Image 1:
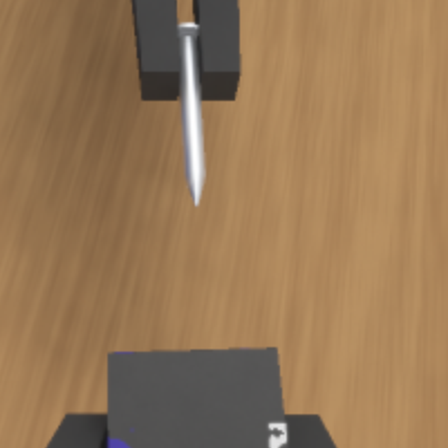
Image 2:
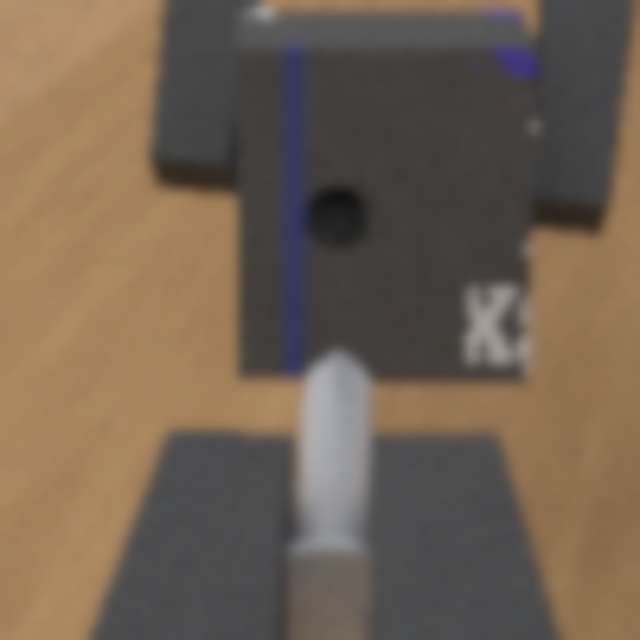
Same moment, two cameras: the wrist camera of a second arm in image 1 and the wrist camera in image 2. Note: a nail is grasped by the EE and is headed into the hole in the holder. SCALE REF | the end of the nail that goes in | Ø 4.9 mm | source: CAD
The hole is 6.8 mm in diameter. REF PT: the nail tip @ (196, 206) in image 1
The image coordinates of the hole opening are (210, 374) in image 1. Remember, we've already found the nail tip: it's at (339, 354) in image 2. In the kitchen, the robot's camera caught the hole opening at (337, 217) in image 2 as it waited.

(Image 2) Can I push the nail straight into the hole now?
Yes. It's lined up and straight, so guide it straight in.
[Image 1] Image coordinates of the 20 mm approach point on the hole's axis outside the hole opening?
(204, 279)
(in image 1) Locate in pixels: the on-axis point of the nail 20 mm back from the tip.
(191, 127)
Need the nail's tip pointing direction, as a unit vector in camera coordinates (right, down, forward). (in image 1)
[0.05, 0.92, -0.38]
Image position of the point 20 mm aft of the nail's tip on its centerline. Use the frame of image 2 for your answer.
(335, 456)
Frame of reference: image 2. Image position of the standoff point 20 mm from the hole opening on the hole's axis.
(334, 284)
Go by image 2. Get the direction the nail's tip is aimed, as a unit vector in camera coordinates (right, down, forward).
[0.01, -0.20, 0.98]
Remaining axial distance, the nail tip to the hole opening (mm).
37.0 mm
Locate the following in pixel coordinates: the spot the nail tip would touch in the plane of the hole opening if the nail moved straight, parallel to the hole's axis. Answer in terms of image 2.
(344, 218)
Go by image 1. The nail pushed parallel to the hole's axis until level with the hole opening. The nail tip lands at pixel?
(206, 374)
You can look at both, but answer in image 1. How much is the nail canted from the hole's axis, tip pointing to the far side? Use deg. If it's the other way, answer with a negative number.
0
